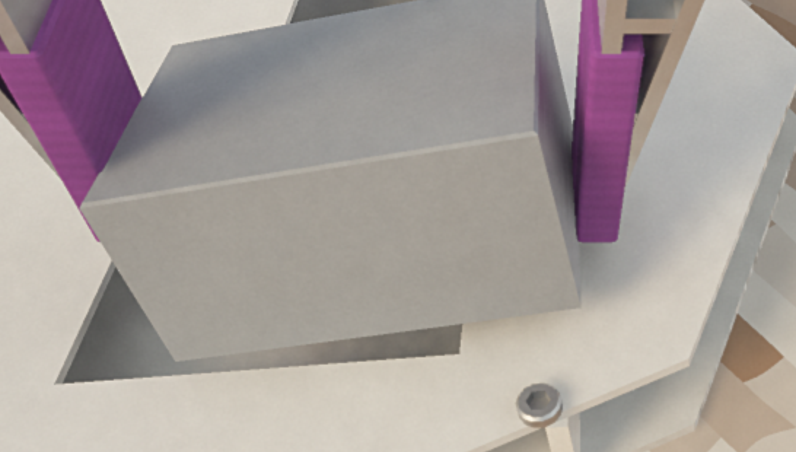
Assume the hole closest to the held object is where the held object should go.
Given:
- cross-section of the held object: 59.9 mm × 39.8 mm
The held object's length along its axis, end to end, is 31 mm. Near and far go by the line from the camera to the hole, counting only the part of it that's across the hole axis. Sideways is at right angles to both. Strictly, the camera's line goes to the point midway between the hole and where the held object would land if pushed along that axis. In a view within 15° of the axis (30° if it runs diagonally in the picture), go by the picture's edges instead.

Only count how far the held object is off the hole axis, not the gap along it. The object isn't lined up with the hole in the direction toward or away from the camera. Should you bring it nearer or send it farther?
Farther
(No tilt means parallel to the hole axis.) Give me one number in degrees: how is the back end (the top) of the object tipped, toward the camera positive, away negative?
-4.2°
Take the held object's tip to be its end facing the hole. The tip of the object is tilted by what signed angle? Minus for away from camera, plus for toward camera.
+4.2°
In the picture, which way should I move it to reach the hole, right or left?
left
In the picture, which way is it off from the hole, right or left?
right
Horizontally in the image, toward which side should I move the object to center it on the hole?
The left.
